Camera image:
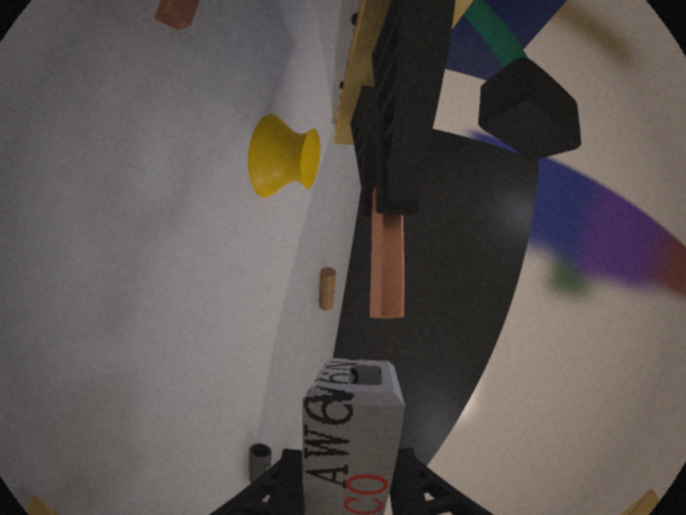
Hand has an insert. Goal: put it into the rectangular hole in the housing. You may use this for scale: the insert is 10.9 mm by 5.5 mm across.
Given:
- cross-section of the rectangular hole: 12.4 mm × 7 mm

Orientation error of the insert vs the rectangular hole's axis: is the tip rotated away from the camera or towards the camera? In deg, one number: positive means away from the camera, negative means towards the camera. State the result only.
-10
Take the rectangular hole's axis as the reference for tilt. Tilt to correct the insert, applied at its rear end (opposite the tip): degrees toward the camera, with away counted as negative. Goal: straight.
10°
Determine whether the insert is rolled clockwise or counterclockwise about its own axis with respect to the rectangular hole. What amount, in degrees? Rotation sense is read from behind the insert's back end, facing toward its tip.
Counterclockwise, 12 degrees
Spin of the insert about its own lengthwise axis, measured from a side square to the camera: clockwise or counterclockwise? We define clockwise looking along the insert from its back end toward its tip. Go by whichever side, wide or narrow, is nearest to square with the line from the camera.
Counterclockwise
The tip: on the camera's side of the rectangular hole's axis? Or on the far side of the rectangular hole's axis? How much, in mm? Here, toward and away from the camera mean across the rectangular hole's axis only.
Far side, 7.0 mm
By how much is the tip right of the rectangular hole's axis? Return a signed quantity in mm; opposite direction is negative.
3.6
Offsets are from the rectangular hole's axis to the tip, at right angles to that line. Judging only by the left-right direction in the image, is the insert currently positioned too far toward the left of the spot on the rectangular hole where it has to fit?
No
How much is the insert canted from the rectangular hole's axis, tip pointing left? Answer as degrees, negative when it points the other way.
-1
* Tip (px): (385, 317)
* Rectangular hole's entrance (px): (365, 373)
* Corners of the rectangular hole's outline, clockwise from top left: (351, 364), (380, 365), (383, 385), (346, 383)
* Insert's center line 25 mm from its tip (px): (386, 218)
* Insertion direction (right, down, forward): [-0.05, 0.99, -0.10]
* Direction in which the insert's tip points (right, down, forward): [-0.06, 0.96, -0.26]
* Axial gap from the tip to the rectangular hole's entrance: 11.7 mm
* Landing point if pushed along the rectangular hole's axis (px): (382, 364)
